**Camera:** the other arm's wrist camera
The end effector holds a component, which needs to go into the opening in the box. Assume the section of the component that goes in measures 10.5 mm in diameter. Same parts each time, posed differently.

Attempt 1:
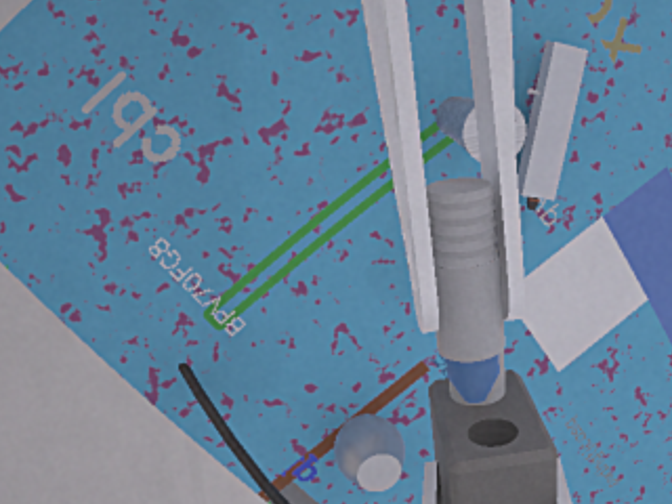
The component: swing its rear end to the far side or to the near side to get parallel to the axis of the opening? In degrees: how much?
0.1° to the far side
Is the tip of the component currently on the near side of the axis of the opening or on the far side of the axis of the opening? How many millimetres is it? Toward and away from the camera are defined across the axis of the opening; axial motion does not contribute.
5 mm to the near side
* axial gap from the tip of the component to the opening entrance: 12 mm

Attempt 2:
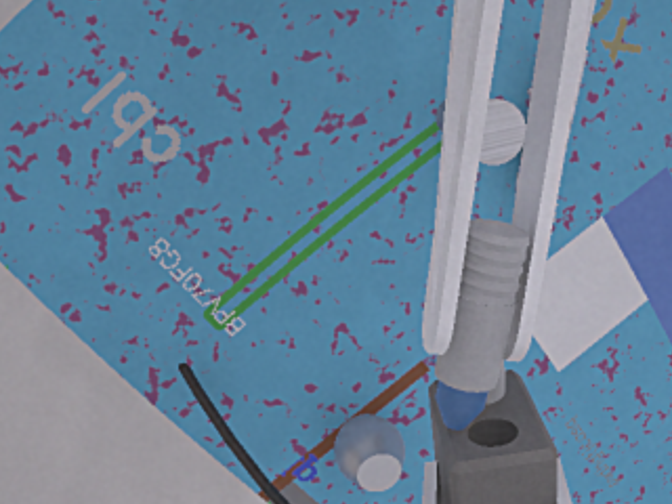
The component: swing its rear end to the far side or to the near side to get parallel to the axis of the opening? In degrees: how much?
2.1° to the near side
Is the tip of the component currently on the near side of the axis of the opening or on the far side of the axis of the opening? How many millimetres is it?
0 mm
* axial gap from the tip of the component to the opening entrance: 3 mm

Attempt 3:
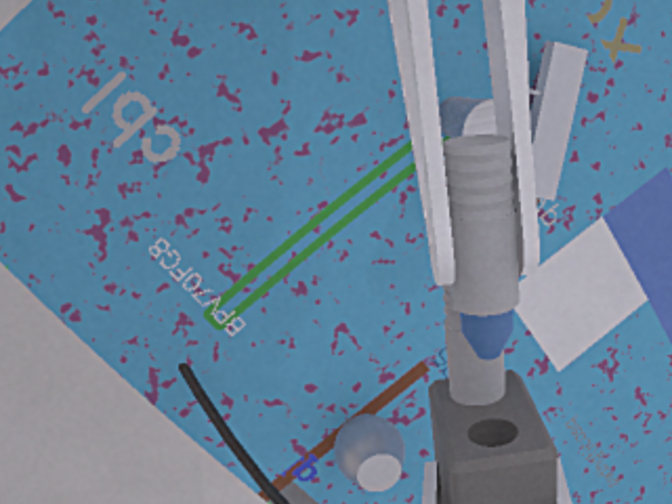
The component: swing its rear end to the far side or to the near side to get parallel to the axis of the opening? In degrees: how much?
0.0°
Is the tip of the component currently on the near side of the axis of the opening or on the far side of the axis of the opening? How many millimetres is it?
0 mm
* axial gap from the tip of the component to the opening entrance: 19 mm
